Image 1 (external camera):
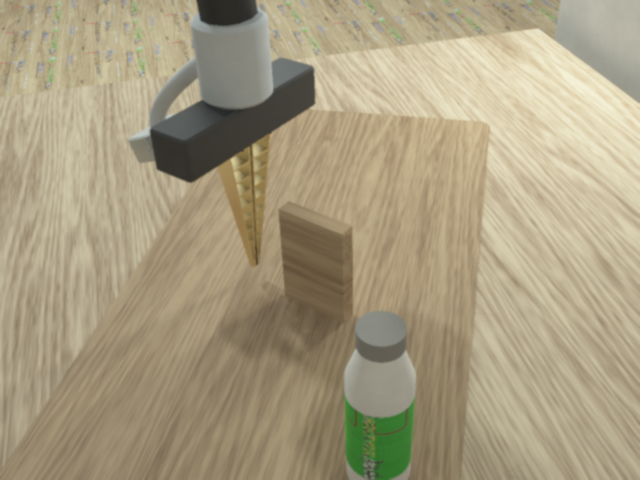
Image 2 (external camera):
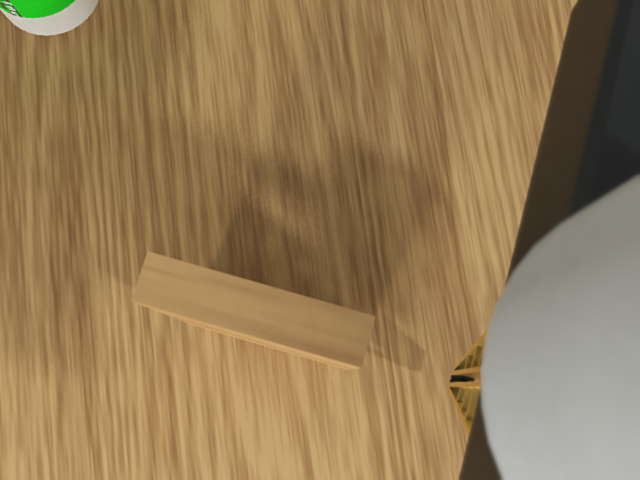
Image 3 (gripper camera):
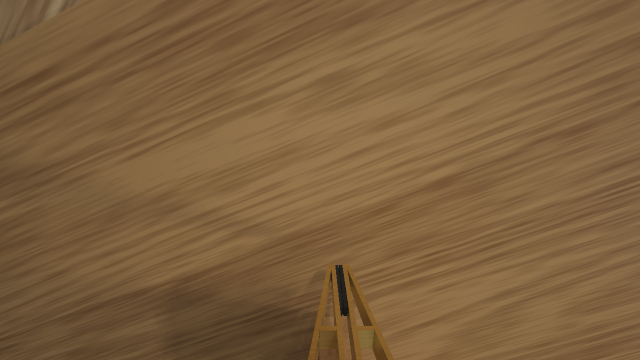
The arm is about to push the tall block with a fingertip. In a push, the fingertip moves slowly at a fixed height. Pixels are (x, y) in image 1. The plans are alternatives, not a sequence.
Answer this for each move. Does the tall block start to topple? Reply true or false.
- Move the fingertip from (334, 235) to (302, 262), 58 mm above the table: true
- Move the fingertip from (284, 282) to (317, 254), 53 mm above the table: true
